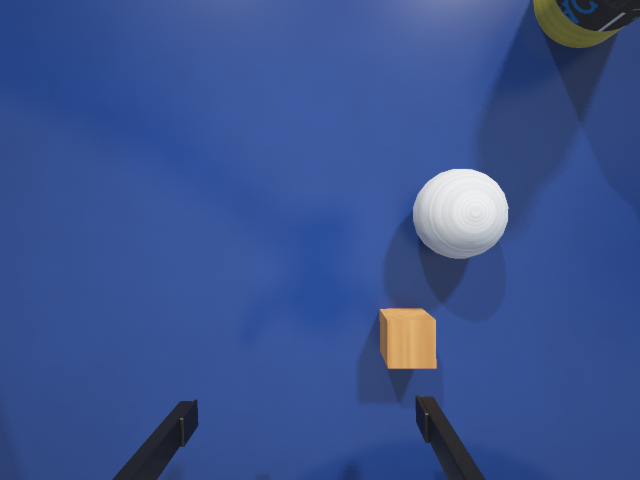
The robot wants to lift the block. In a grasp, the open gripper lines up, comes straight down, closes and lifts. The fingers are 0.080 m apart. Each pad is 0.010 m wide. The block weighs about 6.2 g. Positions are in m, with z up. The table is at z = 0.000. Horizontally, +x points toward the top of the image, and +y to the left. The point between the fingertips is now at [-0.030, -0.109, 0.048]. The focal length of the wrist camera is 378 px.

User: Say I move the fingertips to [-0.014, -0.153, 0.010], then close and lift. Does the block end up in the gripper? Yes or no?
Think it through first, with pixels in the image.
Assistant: Open fingertips: [319, 342] and [492, 338]
Their height above the table: 0.010 m
Way in: clear.
The fingers overlap it by 0.014 m from their tips.
Width at the pads: 0.020 m
Once gripped, the pads press on it head-on.
Weight: about 6.2 g
Center of mass: [406, 336], 0.002 m horizontally from the middle of where it's gripped
The pads can hold that.
Answer: Yes
